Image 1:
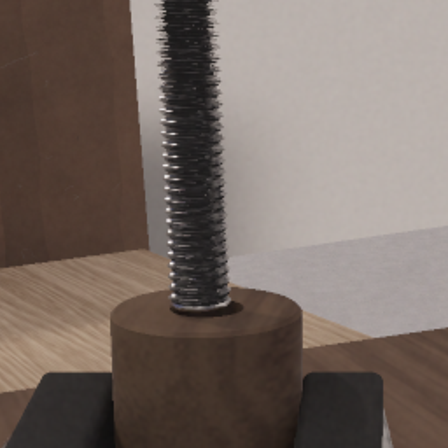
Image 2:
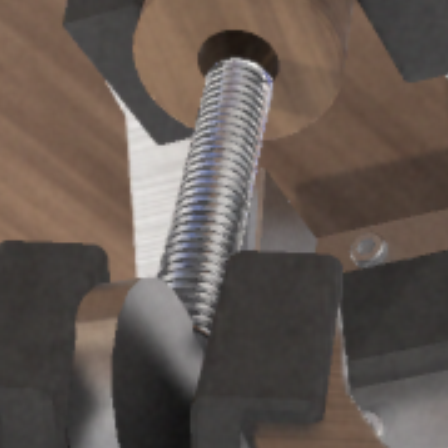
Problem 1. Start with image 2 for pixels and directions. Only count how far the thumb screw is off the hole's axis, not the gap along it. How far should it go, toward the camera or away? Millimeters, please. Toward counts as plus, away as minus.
+1.5 mm
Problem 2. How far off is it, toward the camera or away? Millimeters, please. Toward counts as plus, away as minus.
-1.5 mm
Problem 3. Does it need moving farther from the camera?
No.
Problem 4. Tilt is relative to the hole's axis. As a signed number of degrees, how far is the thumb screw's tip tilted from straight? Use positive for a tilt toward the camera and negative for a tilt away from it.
+2°
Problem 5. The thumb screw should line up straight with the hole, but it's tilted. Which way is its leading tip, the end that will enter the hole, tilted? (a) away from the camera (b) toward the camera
b
